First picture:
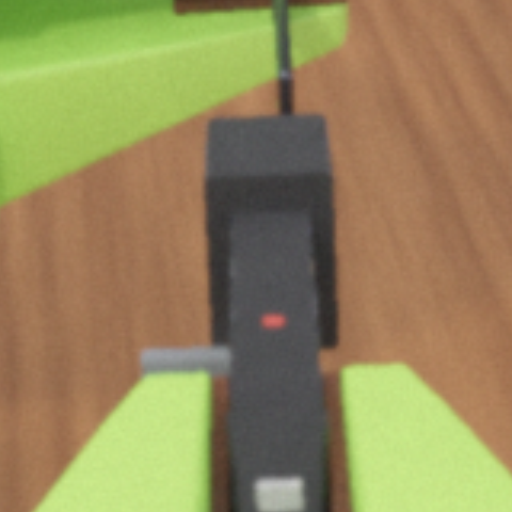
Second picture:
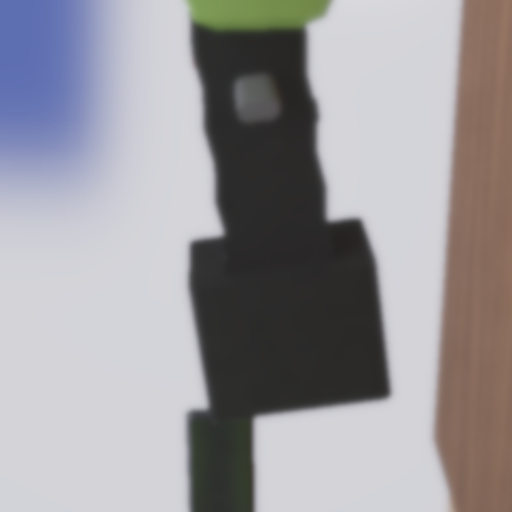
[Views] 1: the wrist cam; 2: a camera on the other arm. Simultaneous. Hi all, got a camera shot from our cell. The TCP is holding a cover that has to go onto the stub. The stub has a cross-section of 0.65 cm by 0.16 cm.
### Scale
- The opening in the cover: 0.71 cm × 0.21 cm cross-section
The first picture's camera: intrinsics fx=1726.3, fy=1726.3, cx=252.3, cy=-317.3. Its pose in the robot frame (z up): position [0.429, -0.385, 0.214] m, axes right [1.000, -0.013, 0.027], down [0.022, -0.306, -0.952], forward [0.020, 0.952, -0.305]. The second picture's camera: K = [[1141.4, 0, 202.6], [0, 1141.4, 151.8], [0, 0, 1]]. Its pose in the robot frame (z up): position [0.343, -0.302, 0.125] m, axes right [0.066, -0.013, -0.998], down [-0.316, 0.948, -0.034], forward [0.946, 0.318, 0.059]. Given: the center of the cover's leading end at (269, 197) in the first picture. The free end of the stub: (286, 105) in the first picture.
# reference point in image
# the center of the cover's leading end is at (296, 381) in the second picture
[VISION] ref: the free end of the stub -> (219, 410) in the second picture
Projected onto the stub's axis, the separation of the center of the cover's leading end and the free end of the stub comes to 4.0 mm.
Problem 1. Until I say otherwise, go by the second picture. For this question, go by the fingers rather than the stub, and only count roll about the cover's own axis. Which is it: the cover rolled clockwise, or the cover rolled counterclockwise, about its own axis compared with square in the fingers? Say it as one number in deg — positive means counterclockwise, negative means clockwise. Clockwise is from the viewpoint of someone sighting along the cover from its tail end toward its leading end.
0
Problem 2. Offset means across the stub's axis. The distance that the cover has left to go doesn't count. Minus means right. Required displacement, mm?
7 mm
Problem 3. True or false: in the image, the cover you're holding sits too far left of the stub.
False
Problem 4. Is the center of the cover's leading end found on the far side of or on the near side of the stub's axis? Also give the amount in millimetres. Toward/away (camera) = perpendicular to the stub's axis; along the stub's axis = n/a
Near side, 2 mm
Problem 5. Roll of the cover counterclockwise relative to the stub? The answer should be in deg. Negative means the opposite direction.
0
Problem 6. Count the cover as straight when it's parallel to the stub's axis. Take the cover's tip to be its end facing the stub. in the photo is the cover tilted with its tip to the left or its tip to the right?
right
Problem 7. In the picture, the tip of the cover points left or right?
right
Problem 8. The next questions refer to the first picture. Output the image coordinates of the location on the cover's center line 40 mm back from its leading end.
(278, 454)
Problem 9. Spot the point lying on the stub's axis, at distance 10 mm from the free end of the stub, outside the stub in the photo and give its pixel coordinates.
(290, 163)
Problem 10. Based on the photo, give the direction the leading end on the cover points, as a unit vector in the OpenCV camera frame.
[-0.01, -0.15, 0.99]
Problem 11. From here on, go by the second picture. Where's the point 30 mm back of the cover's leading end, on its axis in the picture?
(251, 61)
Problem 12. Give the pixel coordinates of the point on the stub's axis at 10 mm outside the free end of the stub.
(217, 313)
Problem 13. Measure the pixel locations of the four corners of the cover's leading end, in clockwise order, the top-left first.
(209, 362), (376, 340), (394, 401), (210, 425)
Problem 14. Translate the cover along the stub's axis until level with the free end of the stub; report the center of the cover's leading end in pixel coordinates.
(296, 419)
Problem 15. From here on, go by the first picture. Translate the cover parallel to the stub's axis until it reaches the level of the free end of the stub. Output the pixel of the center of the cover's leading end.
(268, 173)
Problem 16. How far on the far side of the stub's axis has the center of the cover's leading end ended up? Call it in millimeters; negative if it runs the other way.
7
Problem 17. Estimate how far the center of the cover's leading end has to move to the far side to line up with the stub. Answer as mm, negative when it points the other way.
-7
